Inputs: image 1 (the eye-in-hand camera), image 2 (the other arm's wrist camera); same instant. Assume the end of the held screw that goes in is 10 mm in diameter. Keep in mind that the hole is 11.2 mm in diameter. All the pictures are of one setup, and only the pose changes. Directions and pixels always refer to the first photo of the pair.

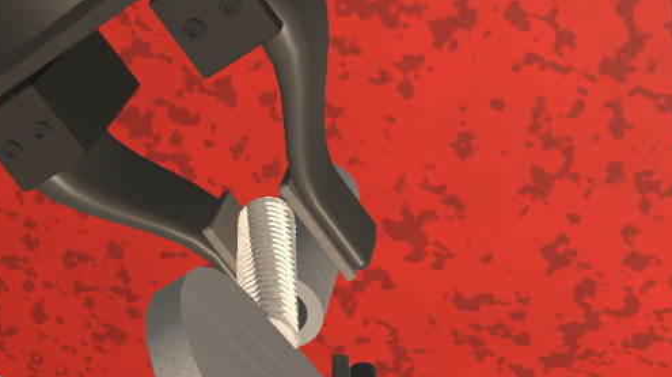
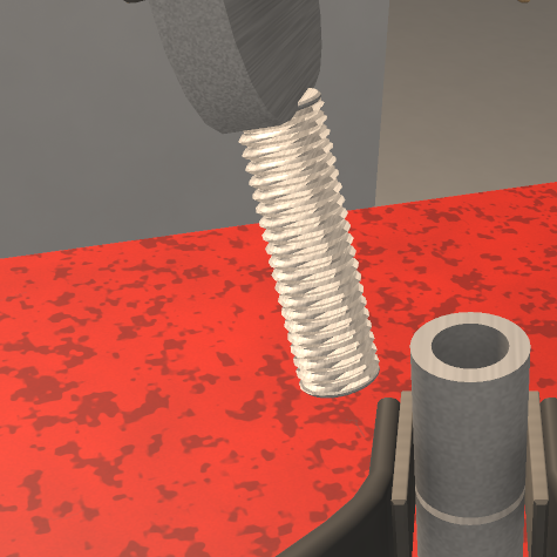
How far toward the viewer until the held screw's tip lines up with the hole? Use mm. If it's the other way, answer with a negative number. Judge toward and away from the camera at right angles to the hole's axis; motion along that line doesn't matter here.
-24.9
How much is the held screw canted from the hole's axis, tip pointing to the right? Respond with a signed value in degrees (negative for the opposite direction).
-12
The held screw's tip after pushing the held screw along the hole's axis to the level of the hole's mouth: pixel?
(278, 191)

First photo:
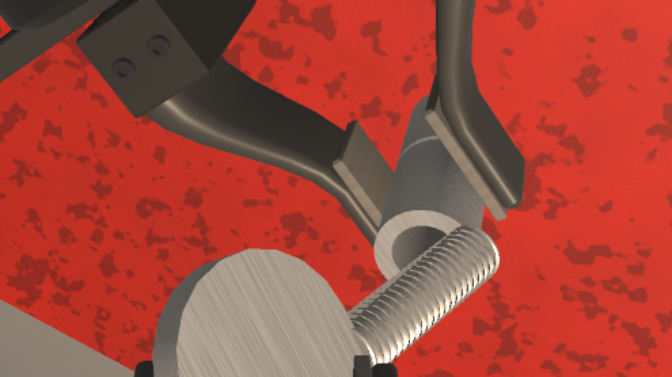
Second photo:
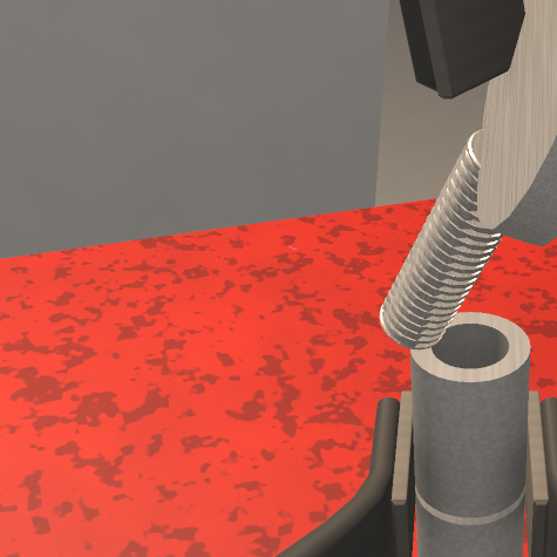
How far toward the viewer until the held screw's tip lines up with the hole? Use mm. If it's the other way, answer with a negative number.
-3.8
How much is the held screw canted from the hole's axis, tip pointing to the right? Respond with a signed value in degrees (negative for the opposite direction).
27
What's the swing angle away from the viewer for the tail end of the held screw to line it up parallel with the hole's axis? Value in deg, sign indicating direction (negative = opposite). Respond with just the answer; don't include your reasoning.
-3
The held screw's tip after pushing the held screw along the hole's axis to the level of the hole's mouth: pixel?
(476, 243)

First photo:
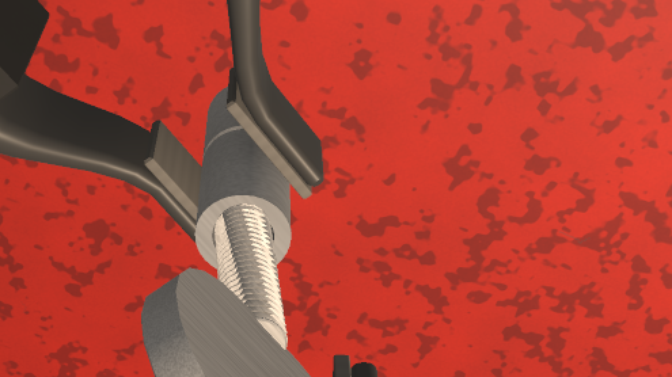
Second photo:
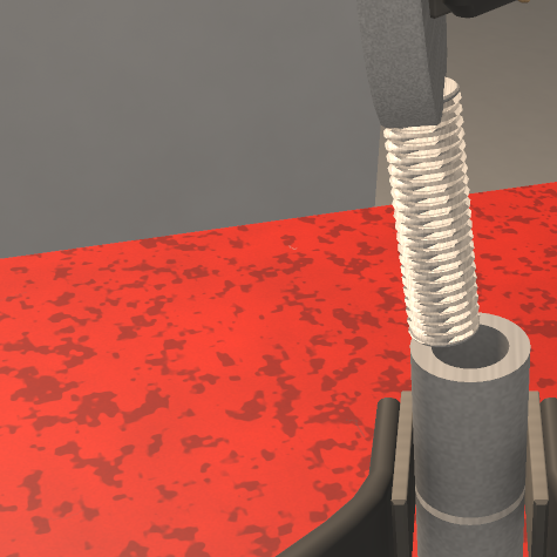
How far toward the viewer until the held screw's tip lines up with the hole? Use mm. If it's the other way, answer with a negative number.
-5.5
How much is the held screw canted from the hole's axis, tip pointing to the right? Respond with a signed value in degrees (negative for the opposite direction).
-4
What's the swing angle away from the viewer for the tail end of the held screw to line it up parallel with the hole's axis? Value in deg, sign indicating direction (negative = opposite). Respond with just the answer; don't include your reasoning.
2
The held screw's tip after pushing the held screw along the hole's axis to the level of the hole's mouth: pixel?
(243, 210)

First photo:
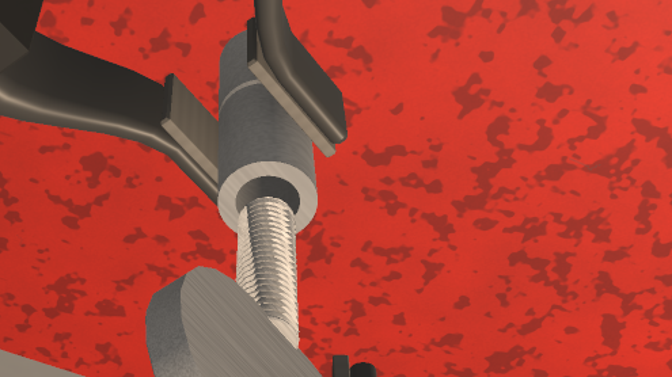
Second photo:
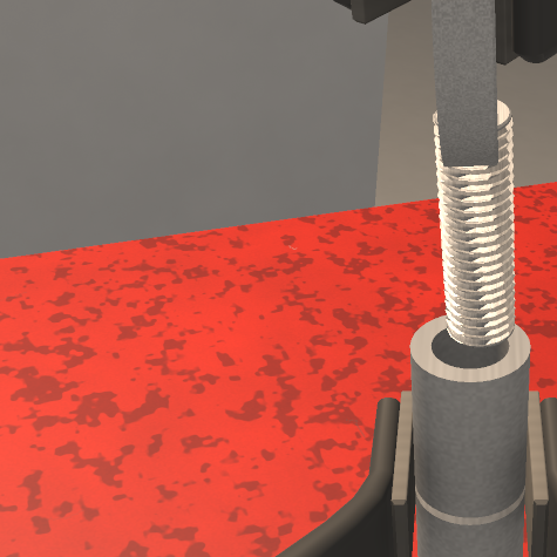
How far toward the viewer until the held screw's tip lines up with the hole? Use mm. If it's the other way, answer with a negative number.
2.3
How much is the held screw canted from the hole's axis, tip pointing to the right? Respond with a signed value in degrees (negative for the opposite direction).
2
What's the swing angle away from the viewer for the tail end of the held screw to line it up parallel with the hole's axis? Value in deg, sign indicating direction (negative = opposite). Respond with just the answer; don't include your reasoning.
6
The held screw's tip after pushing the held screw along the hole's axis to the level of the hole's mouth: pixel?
(266, 213)
